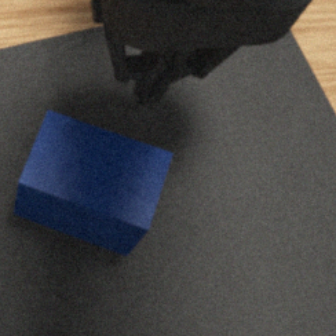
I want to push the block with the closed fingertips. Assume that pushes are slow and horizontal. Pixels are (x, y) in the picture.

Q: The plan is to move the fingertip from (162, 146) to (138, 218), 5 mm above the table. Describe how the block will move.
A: It slides, and turns clockwise by about 45° (seen from above).
